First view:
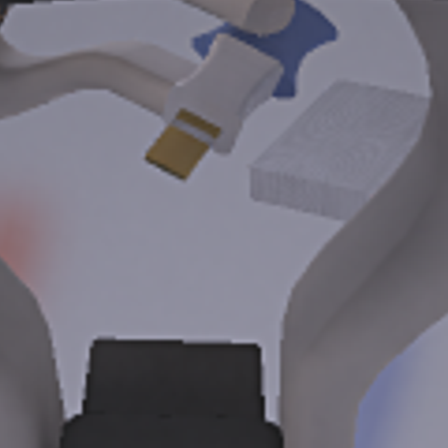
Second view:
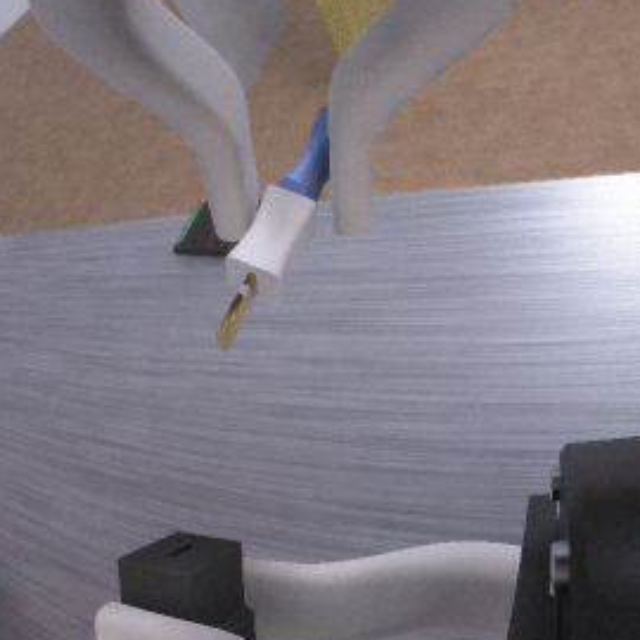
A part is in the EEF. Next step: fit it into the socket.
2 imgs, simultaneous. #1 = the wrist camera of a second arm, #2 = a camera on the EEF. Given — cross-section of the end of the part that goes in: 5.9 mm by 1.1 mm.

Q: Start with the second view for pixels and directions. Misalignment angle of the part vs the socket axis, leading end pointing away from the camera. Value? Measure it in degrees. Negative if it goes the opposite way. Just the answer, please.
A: -15.4
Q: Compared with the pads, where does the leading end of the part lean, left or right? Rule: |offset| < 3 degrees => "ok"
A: left
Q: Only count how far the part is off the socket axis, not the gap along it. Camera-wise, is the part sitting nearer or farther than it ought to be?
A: nearer
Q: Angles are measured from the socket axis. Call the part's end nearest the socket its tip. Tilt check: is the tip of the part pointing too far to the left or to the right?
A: left
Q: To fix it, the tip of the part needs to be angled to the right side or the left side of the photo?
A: It needs to be angled to the right side.
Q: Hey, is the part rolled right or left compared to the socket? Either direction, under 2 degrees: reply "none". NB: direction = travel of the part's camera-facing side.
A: right
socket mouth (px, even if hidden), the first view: (175, 382)
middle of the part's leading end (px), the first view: (164, 168)
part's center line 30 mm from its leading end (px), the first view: (264, 40)
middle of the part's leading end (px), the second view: (221, 343)
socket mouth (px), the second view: (182, 550)
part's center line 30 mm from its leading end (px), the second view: (309, 177)
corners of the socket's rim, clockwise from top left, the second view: (167, 555), (189, 543), (196, 545), (175, 556)
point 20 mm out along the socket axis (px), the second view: (178, 417)
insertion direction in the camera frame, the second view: [0.01, 0.98, -0.21]
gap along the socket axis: 30.5 mm
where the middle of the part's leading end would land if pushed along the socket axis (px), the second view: (225, 564)
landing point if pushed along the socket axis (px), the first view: (152, 319)
